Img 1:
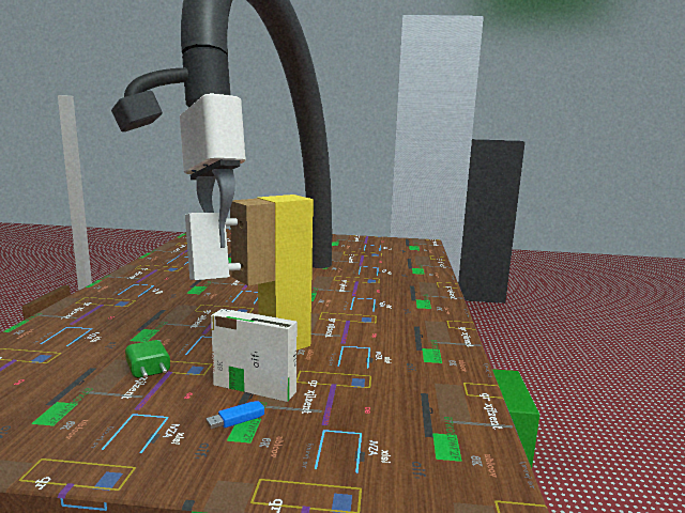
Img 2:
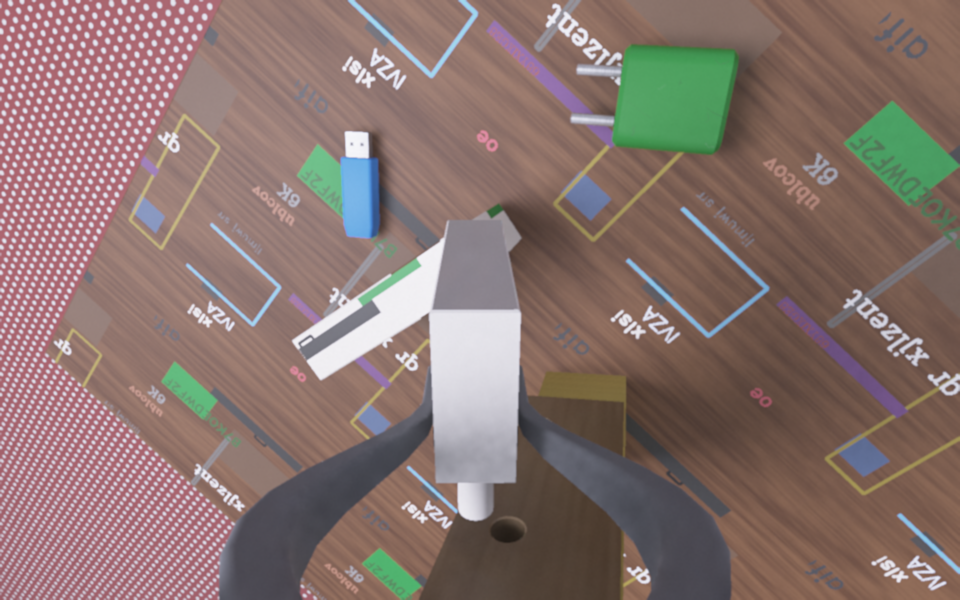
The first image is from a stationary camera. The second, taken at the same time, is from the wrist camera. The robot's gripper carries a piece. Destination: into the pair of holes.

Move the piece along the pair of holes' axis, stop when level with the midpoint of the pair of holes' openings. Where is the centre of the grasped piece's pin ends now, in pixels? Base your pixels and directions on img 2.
[477, 477]

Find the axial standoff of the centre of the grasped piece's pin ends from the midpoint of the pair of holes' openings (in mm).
10.1

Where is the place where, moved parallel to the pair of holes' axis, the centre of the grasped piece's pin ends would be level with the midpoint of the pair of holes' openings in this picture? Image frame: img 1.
[246, 243]

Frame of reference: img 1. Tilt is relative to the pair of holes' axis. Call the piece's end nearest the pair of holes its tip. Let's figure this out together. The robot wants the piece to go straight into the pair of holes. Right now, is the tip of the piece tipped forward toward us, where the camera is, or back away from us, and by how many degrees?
Forward toward us, 3 degrees.

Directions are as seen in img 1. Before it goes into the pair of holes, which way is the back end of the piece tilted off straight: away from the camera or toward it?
The back end is tilted 3° away from the camera.

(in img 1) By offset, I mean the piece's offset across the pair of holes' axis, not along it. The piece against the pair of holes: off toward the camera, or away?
toward the camera

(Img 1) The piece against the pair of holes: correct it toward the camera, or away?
away

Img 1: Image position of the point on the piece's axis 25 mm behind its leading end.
[214, 245]

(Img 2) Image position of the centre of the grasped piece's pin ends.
[475, 443]

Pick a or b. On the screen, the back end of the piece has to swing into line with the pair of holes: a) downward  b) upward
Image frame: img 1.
a

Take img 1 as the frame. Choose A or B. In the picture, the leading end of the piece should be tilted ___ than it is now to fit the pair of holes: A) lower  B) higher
B

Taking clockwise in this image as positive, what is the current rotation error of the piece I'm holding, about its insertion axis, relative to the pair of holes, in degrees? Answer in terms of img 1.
-15°

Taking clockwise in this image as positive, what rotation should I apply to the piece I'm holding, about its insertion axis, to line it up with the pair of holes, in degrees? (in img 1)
+15°

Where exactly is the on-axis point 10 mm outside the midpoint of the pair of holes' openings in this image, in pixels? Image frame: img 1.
[232, 247]

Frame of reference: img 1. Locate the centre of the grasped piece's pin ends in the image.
[237, 244]

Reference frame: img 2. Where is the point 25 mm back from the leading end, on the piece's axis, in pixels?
[475, 356]

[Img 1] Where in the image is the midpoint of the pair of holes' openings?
[241, 246]

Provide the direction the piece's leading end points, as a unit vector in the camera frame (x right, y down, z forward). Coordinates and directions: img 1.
[0.82, -0.07, 0.57]

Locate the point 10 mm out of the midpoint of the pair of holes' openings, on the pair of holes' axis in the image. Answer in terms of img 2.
[524, 435]

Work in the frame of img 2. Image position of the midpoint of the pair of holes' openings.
[525, 468]

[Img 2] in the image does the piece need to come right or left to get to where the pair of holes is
right

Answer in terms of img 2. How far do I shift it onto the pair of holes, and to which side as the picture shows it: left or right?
12.7 mm to the right
